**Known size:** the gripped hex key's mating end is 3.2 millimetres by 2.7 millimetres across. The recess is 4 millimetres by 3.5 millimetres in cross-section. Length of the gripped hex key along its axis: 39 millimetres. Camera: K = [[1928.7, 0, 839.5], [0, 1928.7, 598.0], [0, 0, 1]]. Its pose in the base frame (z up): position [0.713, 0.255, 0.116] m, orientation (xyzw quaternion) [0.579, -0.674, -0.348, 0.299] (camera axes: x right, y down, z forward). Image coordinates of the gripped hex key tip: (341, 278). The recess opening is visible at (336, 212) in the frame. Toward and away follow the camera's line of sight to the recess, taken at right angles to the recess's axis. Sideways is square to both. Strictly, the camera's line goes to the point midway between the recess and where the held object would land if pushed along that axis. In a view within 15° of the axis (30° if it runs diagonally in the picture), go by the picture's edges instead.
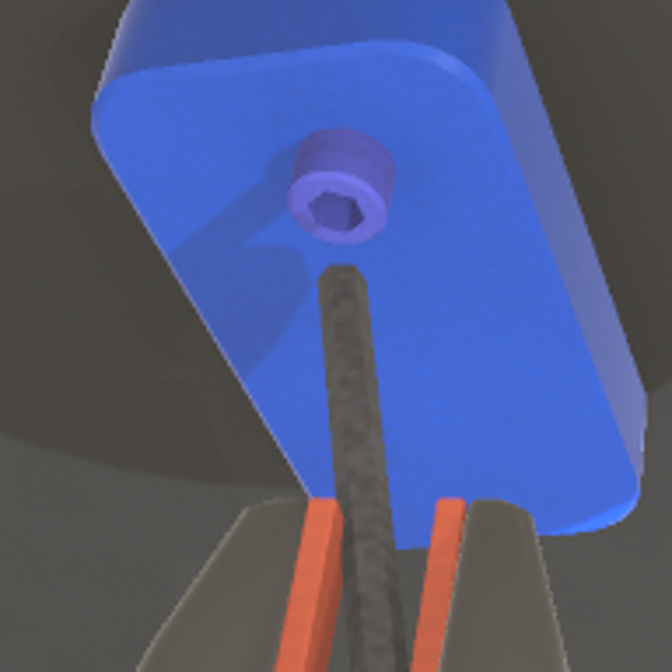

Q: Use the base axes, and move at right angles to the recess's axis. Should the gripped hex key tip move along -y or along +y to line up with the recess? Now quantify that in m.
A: +y, 0.002 m
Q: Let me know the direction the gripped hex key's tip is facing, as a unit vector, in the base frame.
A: [-0.01, 0.22, -0.97]
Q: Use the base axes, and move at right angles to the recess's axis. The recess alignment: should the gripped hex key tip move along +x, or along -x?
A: -x
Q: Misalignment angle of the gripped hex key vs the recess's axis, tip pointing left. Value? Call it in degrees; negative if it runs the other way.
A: 11
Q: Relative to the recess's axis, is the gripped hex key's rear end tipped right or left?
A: Right
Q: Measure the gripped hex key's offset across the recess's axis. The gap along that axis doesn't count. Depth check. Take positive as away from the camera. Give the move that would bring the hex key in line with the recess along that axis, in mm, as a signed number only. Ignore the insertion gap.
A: +3
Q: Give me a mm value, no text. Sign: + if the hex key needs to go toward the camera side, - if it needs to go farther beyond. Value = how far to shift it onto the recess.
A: -3
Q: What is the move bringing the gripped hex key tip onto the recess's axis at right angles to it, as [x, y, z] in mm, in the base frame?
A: [-1.6, 2.3, 0.0]
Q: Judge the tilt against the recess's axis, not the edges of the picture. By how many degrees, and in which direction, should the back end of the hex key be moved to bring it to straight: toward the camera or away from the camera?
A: 7°, away from the camera
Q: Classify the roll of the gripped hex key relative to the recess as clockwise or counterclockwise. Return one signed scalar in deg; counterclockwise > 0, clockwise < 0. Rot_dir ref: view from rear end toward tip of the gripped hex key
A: 10
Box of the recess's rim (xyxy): [308, 191, 364, 232]
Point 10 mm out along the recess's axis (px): (313, 317)
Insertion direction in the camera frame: [0.00, -0.81, 0.58]
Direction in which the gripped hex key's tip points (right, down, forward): [-0.22, -0.77, 0.60]
